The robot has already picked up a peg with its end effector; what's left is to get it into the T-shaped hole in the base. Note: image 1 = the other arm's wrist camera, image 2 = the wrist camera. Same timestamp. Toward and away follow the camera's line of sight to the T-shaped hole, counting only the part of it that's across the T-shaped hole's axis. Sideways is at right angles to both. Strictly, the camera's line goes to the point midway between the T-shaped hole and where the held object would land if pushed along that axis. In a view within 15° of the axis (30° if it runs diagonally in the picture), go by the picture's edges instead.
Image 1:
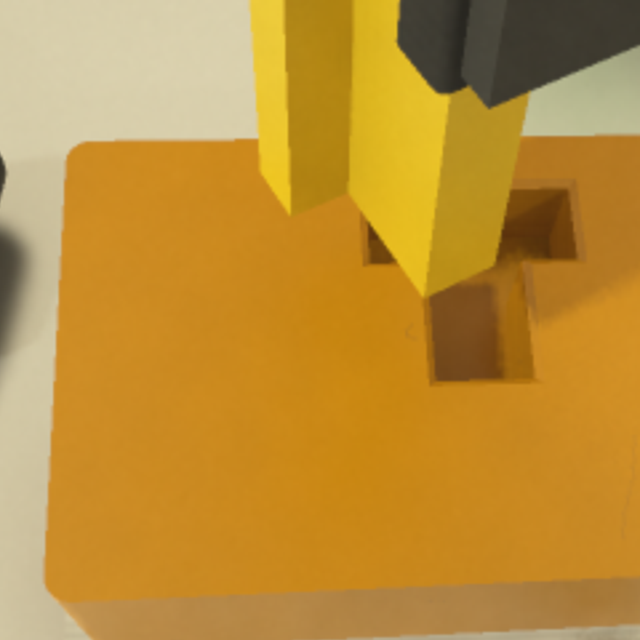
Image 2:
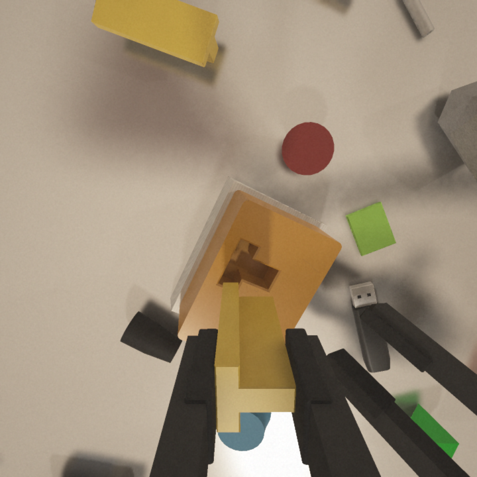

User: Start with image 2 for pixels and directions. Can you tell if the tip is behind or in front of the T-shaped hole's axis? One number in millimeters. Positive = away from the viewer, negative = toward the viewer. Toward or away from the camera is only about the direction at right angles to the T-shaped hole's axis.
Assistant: 6.3

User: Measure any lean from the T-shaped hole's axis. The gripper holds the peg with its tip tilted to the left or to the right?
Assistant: The tip is tilted to the right.

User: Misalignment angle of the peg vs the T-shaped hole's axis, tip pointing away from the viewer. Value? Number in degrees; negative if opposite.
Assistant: 6

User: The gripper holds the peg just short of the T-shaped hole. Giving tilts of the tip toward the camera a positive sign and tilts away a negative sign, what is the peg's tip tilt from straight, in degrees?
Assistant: -6°

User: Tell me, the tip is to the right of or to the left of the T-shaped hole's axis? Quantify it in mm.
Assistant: Left, 7.1 mm

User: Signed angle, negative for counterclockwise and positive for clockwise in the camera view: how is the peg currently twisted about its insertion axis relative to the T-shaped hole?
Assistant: -27°

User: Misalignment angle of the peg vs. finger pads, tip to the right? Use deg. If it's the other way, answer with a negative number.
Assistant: 0
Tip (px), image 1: [403, 208]
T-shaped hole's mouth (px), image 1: [477, 278]
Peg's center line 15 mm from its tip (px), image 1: [412, 103]
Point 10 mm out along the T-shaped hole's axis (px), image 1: [490, 235]
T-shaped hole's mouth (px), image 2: [252, 271]
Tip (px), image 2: [248, 304]
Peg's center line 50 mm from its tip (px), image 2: [254, 384]
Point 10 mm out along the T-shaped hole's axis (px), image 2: [256, 280]
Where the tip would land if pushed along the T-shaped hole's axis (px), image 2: [242, 288]
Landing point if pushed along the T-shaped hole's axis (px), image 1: [392, 278]
